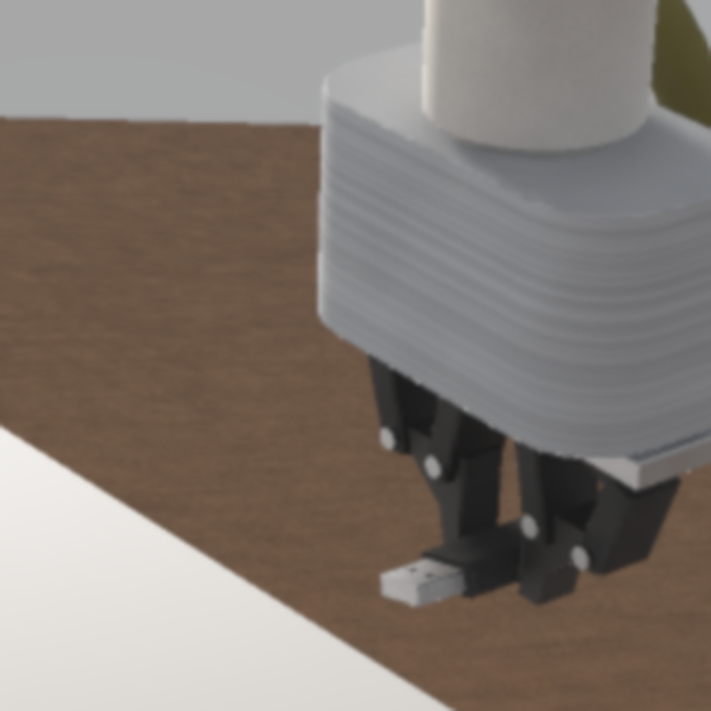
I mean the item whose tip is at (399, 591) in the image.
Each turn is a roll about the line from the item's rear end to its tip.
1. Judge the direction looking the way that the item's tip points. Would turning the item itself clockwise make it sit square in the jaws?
No
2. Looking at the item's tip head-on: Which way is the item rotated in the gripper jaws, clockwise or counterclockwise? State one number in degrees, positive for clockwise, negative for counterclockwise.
-13.9
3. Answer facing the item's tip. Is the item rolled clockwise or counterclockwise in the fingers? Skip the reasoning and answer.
Counterclockwise
